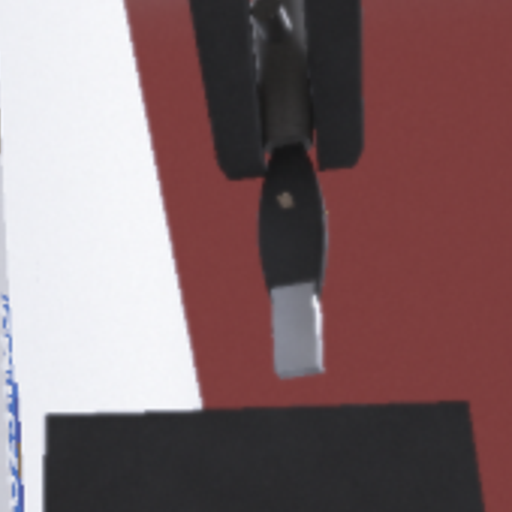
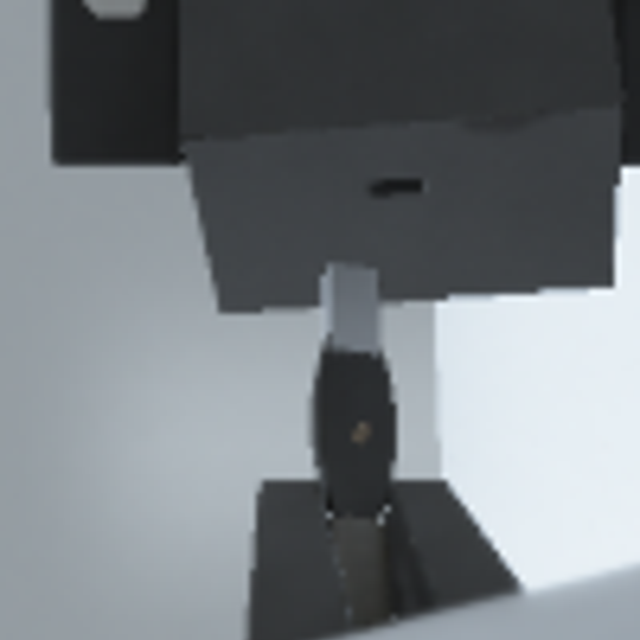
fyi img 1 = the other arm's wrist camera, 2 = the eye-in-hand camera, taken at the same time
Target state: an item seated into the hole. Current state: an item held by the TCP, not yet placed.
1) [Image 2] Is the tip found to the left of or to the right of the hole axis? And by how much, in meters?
left, 0.0037 m

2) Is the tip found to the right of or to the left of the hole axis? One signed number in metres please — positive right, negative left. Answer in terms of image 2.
-0.0037

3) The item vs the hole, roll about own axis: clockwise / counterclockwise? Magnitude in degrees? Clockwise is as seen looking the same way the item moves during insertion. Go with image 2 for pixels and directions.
Hard to tell from this view: somewhere between 34° clockwise and 3° counterclockwise. I'd look again from closer, or from another side.

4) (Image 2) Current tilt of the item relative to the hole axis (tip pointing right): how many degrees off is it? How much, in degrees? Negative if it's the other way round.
+1

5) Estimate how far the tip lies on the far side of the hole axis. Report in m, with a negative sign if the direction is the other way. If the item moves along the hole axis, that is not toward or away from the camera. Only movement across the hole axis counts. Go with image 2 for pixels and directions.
+0.0003

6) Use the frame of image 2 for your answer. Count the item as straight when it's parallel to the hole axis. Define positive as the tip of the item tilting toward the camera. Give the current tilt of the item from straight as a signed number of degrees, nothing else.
-4

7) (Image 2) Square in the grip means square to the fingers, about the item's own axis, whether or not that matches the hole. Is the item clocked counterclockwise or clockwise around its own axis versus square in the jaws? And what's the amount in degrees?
Unclear from this view: probably between 28° clockwise and 10° counterclockwise. I'd look again from closer, or from another side.
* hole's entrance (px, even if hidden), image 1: (259, 450)
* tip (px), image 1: (299, 372)
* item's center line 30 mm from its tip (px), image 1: (284, 69)
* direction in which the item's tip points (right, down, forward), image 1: [0.00, 0.92, -0.39]
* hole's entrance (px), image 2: (397, 187)
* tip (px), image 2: (351, 271)
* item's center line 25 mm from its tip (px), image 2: (356, 574)
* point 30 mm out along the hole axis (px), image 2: (420, 557)
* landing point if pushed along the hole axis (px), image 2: (347, 193)
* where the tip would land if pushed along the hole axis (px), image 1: (305, 449)
